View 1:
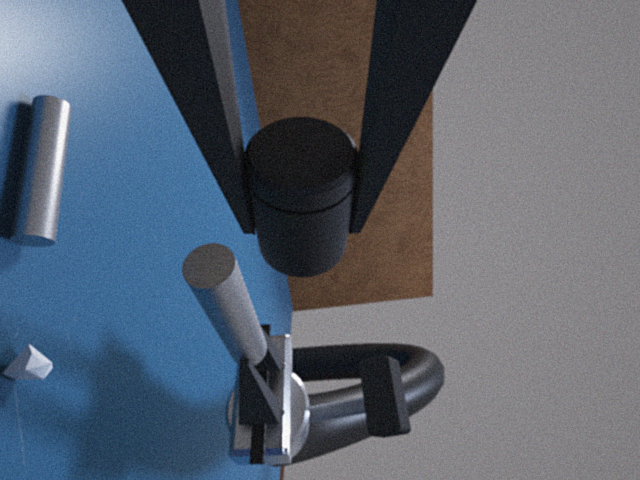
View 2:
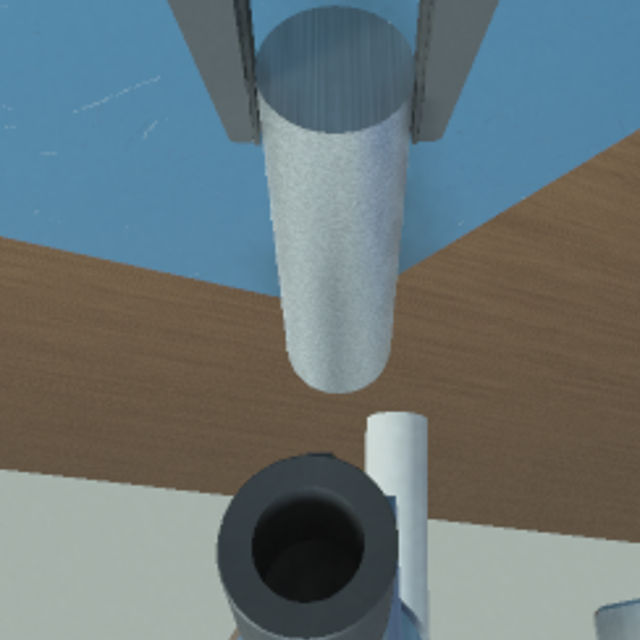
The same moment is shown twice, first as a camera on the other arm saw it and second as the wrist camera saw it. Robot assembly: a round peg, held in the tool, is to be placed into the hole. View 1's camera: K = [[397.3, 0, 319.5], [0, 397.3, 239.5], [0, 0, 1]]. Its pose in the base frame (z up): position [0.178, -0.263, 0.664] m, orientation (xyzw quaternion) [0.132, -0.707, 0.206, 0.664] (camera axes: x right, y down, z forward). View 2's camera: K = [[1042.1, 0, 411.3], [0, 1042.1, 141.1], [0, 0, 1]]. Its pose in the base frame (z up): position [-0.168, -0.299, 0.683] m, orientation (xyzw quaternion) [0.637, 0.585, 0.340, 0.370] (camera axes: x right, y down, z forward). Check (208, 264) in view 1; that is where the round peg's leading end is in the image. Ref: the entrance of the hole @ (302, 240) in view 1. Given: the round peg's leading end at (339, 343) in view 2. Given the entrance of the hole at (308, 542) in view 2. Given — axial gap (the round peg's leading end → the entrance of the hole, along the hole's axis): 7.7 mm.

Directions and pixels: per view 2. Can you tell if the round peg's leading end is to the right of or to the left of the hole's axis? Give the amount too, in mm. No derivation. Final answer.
7.7 mm right
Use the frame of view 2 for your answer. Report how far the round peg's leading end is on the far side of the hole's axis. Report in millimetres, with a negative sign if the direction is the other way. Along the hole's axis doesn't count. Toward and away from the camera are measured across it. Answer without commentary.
+37.2
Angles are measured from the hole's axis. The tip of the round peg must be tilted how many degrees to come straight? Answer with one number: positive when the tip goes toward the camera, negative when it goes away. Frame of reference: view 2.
+3°
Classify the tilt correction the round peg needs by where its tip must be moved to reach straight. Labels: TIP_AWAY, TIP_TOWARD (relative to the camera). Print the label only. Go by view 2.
TIP_TOWARD
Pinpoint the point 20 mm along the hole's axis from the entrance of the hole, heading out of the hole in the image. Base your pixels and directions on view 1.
(302, 267)
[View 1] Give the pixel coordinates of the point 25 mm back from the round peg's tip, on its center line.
(222, 294)
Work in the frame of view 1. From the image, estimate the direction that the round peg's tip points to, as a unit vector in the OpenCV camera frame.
[-0.03, -0.58, -0.81]
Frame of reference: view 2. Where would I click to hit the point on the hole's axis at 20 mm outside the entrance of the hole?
(305, 509)
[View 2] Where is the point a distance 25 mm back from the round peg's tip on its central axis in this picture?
(338, 291)
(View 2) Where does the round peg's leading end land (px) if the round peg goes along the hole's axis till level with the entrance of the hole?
(339, 359)
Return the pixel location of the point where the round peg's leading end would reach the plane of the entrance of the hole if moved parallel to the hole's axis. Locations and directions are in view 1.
(204, 254)
